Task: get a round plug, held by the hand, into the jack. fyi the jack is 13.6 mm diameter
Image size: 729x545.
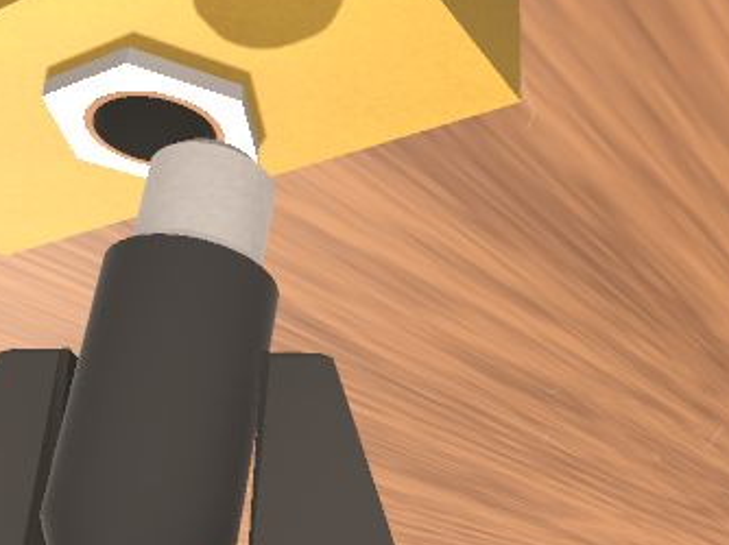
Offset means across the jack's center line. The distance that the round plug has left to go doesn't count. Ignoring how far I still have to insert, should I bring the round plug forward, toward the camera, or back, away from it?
I should bring it back.
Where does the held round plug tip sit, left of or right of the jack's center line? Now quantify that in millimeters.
6.6 mm right
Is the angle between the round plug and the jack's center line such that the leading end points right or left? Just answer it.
Right
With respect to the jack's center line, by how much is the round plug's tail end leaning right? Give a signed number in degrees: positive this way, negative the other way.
-6
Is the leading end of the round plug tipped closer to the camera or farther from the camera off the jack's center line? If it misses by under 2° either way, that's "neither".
Farther
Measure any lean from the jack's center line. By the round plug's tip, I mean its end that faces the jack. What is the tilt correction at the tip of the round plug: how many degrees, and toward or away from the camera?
4° toward the camera
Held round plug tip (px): (216, 166)
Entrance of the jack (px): (155, 131)
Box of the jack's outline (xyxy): [92, 95, 217, 163]
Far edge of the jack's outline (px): (154, 162)
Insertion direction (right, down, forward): [0.01, -0.96, 0.29]
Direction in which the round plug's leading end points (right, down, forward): [0.09, -0.92, 0.38]
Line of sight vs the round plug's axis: 56°
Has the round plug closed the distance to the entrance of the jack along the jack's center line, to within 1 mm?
No
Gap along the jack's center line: 7.2 mm
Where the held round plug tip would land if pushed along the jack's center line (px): (221, 106)
